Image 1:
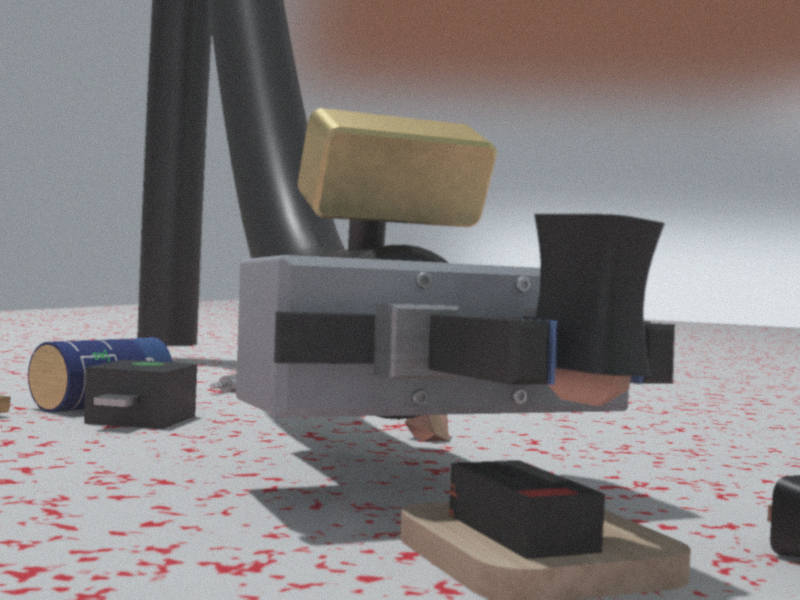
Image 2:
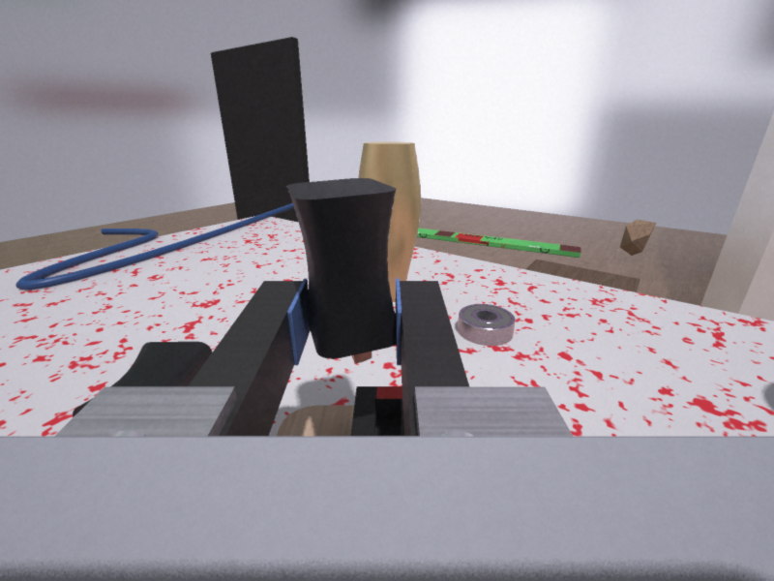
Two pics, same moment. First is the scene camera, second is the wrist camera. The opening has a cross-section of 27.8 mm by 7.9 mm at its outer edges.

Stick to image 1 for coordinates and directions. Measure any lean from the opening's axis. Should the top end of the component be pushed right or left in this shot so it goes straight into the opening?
Left.
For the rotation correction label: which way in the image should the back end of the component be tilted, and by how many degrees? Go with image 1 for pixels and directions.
Left, 2°
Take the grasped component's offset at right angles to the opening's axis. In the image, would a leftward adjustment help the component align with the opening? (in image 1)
Yes
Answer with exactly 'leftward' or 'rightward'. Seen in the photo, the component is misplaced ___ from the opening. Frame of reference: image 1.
rightward
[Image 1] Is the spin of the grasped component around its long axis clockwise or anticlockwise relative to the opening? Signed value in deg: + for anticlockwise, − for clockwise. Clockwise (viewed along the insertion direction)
18
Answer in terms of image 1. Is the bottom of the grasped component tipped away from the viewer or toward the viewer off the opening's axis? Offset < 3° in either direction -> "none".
none
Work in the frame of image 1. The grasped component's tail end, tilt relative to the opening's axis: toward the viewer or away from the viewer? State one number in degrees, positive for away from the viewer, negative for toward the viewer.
1
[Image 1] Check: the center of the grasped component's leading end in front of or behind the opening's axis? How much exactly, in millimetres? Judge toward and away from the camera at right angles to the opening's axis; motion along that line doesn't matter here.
in front, 2.8 mm
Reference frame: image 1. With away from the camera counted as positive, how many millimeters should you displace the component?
2.8 mm
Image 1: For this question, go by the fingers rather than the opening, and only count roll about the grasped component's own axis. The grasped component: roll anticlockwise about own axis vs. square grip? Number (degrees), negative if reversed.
18
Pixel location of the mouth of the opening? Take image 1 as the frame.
(523, 476)
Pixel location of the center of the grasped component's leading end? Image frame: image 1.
(581, 402)
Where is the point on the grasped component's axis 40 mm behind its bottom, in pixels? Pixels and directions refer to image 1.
(596, 242)
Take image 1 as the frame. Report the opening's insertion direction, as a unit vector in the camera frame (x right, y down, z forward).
[-0.05, 1.00, 0.03]
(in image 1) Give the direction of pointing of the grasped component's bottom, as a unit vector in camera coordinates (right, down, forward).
[-0.09, 1.00, 0.02]
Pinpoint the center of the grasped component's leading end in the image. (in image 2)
(353, 352)
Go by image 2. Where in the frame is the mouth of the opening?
(388, 431)
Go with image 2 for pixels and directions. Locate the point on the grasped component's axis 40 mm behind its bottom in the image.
(340, 211)
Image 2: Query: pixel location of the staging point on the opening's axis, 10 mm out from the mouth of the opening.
(388, 403)
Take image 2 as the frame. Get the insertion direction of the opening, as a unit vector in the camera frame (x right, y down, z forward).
[0.00, 0.92, 0.40]
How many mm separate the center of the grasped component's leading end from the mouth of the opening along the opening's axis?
20.2 mm
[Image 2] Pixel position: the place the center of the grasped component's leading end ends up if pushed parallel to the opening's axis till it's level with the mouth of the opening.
(356, 408)
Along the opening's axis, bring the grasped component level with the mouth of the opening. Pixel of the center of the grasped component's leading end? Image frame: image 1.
(577, 483)
